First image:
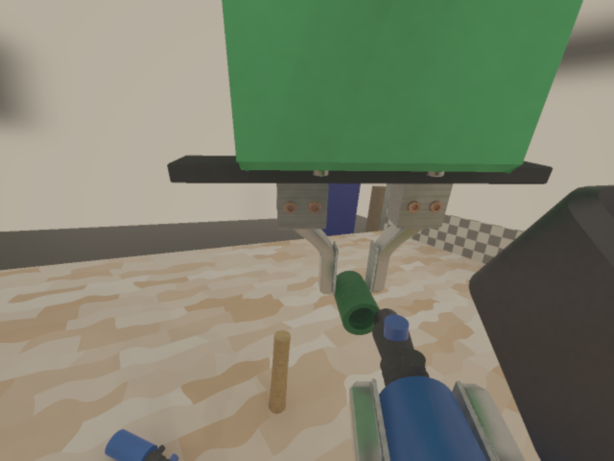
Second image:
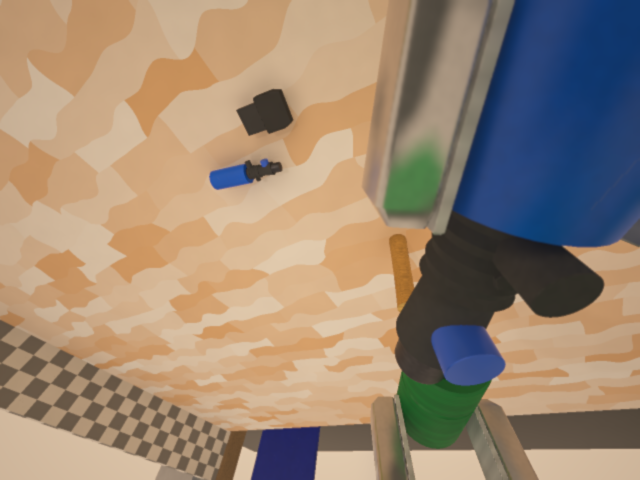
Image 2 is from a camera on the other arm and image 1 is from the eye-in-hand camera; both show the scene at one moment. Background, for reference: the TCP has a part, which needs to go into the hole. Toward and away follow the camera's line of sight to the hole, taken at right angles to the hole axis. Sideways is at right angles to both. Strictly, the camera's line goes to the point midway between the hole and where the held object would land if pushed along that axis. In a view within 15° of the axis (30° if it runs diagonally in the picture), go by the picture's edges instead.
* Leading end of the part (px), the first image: [385, 318]
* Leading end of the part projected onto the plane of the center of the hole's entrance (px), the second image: [416, 372]
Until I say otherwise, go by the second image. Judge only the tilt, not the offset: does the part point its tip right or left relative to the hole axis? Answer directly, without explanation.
Left
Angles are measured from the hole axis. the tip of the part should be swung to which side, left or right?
right
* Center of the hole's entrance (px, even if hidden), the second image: [448, 354]
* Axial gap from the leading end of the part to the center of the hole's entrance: 3.9 mm
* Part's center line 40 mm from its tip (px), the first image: [431, 452]
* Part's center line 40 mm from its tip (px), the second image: [567, 87]
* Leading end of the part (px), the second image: [419, 359]
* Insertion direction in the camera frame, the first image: [-0.07, -0.34, 0.94]
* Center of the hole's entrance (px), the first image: [362, 319]
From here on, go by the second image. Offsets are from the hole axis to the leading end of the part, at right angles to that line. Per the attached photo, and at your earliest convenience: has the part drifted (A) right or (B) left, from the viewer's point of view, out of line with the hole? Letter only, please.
B
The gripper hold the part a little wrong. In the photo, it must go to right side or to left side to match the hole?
Right side
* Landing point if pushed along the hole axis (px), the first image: [381, 311]
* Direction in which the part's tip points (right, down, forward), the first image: [0.07, -0.33, 0.94]
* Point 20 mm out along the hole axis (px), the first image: [381, 366]
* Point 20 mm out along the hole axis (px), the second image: [478, 273]
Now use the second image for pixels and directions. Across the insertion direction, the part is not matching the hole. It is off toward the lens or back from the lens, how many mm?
Toward the lens, 6.3 mm.
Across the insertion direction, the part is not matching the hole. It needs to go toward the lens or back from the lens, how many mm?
Back from the lens, 6.3 mm.
